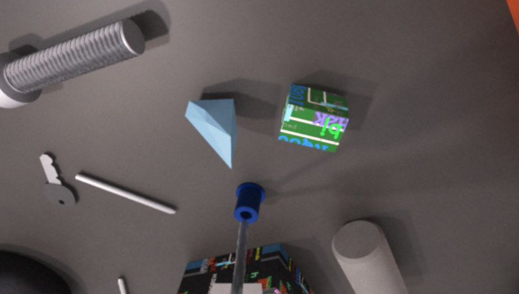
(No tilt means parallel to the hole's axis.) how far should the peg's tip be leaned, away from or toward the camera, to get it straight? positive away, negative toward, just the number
-20°
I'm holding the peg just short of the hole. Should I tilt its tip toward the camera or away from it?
Toward the camera.
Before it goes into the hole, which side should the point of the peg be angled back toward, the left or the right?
It should be angled back toward the right.
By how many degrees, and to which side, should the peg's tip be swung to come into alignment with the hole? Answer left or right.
3 degrees, right
